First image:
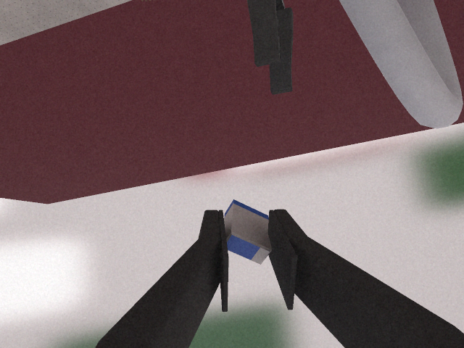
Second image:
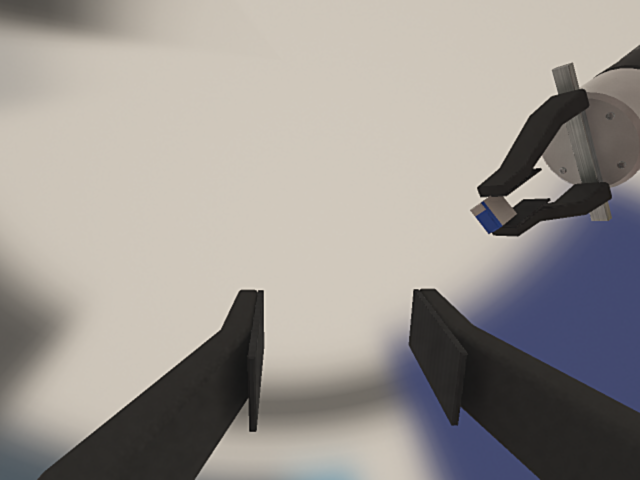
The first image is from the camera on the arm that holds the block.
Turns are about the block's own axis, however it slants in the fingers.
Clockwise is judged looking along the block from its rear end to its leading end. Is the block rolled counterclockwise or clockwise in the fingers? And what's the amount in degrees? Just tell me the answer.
25 deg clockwise
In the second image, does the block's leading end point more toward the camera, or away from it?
Toward
